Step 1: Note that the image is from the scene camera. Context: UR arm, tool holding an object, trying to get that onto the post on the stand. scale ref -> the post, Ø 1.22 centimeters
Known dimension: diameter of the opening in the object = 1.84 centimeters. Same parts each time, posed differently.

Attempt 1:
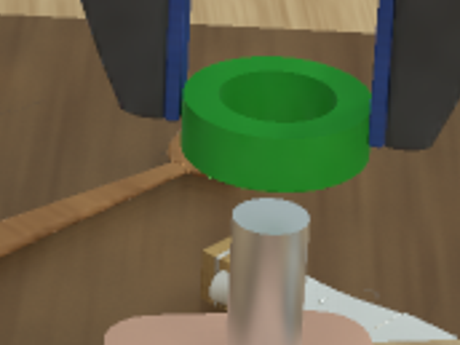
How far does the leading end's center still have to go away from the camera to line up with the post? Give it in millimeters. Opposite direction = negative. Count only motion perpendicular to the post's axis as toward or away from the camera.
0.0
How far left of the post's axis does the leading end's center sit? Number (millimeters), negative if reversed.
0.0
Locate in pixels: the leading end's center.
x=274, y=149
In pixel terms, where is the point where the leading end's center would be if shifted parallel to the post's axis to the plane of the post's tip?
x=270, y=216

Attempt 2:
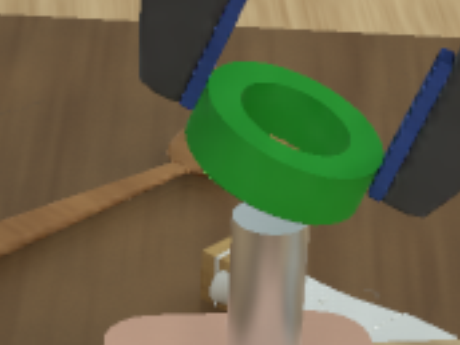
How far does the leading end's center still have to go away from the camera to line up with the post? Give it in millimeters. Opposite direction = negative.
3.4
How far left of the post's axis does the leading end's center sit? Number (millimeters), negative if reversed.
0.3
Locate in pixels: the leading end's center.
x=271, y=165
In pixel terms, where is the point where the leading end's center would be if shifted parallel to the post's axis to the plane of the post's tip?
x=268, y=226

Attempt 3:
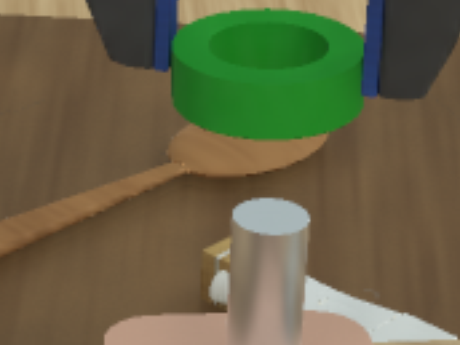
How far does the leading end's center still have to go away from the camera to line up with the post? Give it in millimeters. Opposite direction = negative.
3.7
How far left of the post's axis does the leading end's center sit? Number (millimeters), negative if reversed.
1.6
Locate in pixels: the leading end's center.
x=267, y=100
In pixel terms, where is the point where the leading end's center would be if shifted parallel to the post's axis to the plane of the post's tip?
x=260, y=226

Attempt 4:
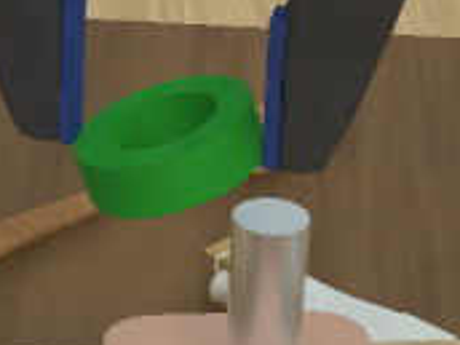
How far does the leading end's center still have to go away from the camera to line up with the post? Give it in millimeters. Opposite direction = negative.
-2.5
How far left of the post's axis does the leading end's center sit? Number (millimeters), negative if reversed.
14.8
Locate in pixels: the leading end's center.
x=179, y=171
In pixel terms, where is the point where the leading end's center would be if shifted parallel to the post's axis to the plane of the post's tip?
x=177, y=203

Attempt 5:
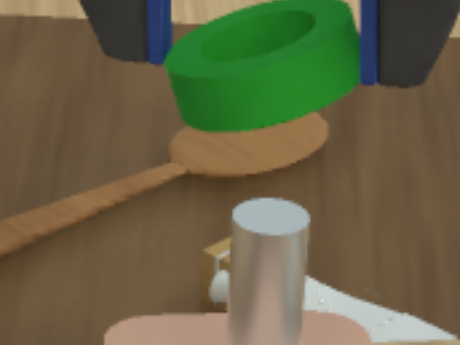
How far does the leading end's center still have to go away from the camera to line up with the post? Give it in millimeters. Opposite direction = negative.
6.0
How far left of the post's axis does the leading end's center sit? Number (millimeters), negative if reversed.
0.7
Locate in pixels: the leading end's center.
x=273, y=90
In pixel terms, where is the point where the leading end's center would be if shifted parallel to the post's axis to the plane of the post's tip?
x=265, y=234

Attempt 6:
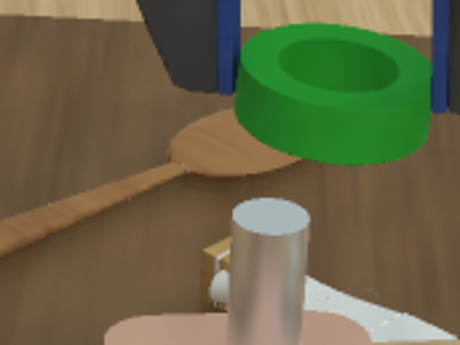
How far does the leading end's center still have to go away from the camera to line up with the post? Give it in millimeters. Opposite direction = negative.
10.3
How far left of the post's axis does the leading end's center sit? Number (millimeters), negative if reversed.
-8.3
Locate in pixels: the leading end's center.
x=330, y=120
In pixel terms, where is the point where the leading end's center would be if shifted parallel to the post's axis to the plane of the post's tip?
x=322, y=251

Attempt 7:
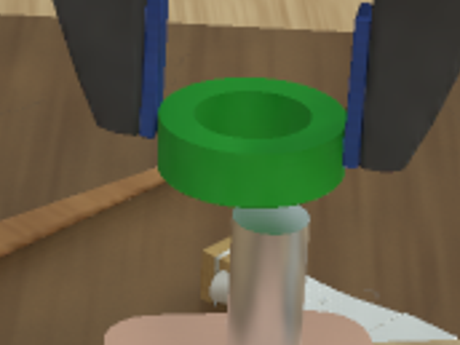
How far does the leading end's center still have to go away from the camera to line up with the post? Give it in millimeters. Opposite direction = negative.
-0.7
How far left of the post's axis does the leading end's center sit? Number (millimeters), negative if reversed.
3.6
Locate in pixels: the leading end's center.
x=250, y=168
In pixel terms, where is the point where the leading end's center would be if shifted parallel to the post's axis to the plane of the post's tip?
x=248, y=212

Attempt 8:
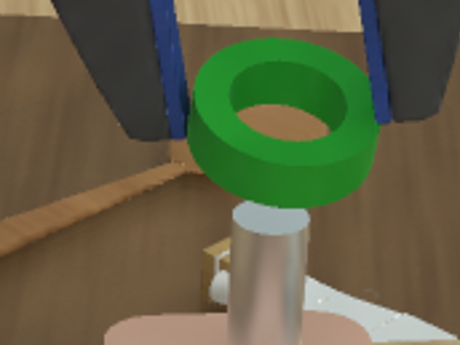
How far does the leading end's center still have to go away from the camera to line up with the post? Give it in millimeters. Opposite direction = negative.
-1.6
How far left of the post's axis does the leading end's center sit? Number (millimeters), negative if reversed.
-0.7
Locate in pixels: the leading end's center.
x=279, y=144
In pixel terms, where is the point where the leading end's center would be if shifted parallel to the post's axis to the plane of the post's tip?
x=275, y=211
